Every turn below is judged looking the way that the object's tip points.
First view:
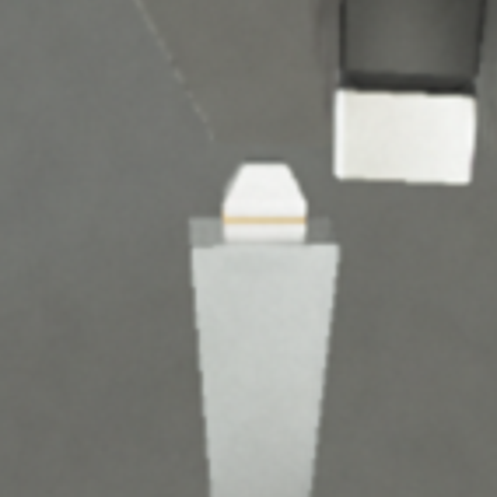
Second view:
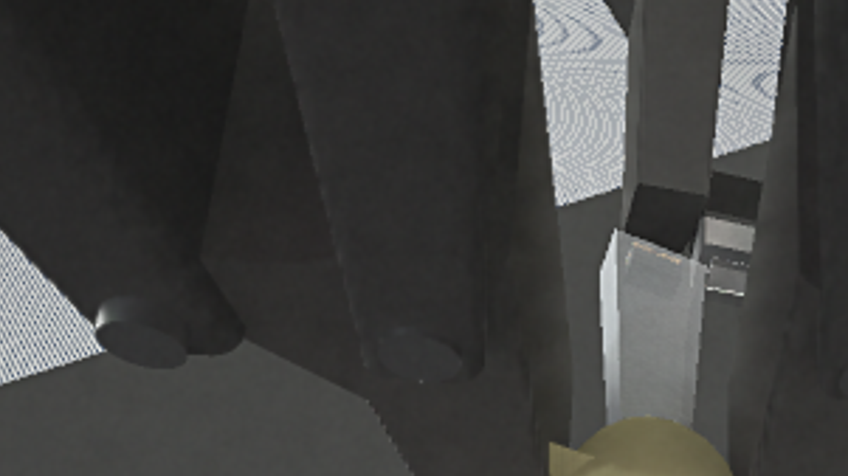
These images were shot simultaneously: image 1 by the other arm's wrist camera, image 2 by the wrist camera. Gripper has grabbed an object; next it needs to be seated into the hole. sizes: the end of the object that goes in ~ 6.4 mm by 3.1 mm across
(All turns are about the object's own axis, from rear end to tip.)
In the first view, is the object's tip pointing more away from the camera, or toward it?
toward
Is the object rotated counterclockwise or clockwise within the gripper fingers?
clockwise
